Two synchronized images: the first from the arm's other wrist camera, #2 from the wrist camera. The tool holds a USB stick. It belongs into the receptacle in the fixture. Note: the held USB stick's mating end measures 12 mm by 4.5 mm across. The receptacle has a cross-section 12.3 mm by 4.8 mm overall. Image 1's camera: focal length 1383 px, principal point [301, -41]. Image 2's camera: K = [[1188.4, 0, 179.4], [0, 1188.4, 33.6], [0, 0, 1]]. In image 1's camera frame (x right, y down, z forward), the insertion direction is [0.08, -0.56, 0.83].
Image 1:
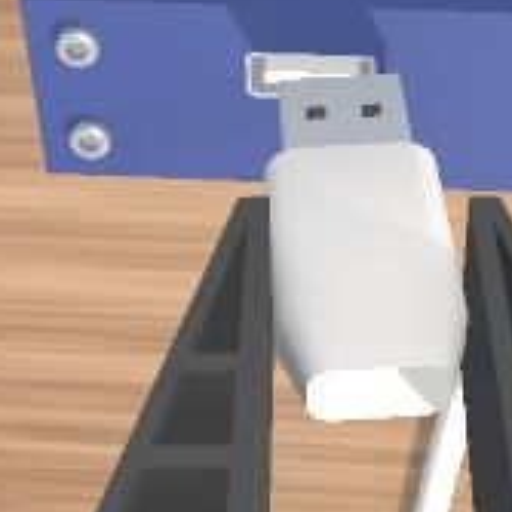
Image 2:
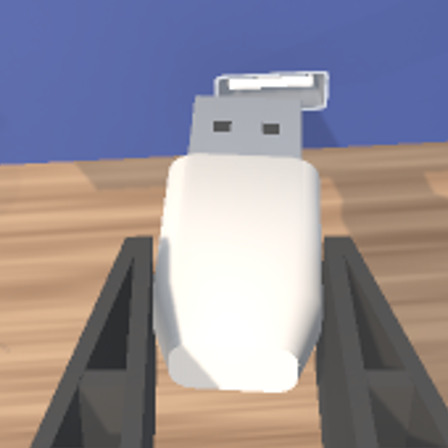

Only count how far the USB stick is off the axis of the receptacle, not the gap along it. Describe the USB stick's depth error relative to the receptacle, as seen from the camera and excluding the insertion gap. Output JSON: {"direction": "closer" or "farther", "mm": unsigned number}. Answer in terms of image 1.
{"direction": "closer", "mm": 0.7}
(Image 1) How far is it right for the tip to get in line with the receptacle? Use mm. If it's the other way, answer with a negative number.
-3.0
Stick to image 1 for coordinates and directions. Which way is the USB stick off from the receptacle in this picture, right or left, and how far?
Right, 3.0 mm
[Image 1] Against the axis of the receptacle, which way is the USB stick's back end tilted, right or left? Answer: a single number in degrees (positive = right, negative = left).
+8
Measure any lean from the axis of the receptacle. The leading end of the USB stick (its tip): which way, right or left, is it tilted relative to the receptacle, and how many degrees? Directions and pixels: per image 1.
Left, 8°
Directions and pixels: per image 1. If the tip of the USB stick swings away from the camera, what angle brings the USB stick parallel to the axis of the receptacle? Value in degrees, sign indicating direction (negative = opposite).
-1
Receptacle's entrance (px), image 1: [310, 76]
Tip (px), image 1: [338, 92]
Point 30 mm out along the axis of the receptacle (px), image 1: [284, 302]
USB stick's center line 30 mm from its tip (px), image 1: [370, 326]
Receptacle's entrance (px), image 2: [271, 92]
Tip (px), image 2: [248, 111]
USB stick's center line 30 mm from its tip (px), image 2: [236, 310]
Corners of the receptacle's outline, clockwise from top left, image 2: [218, 78], [325, 73], [323, 106], [218, 112]
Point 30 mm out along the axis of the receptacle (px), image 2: [310, 282]
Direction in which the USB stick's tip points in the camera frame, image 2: [0.08, -0.56, 0.82]
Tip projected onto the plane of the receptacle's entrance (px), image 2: [245, 96]
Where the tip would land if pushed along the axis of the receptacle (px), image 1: [340, 74]
